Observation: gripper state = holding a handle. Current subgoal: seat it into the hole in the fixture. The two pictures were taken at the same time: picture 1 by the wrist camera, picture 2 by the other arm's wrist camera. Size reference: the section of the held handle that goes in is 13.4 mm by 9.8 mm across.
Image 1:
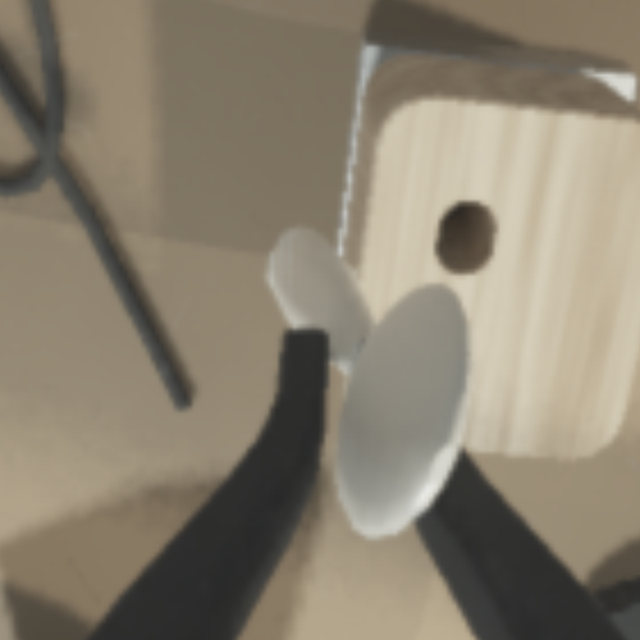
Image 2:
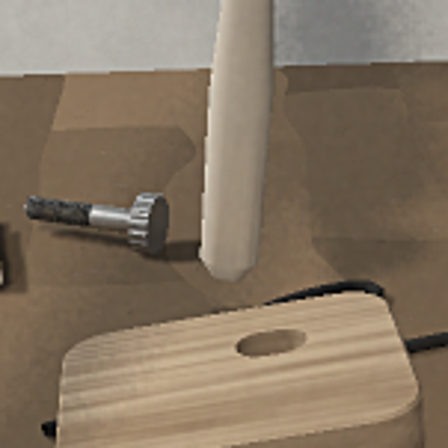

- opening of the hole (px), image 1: (465, 238)
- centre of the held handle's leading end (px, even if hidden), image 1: (294, 259)
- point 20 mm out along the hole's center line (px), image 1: (482, 274)
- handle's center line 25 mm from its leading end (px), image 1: (311, 282)
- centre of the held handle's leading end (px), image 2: (228, 274)
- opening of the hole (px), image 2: (271, 342)
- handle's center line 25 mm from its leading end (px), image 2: (236, 162)
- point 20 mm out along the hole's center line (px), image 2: (261, 248)
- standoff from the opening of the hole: 3 mm
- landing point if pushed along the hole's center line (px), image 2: (230, 286)
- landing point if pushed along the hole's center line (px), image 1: (294, 253)
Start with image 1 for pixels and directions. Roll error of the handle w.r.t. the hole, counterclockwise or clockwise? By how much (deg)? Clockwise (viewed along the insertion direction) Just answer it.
17.6° clockwise
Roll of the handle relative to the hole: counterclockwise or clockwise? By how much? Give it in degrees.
17.6° clockwise
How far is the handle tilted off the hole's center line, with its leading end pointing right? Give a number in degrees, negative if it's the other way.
-8.1
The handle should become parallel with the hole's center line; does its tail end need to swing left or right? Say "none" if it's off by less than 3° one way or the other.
left
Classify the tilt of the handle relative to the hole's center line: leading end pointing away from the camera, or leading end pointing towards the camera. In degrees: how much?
8.3° away
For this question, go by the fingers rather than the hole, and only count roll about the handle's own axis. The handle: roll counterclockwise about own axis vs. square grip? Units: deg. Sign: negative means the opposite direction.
-23.8
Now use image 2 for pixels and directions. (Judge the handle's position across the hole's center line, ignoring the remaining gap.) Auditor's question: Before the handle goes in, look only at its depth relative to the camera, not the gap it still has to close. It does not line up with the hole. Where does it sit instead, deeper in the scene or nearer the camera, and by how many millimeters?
Deeper in the scene, 32 mm
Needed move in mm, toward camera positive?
32 mm
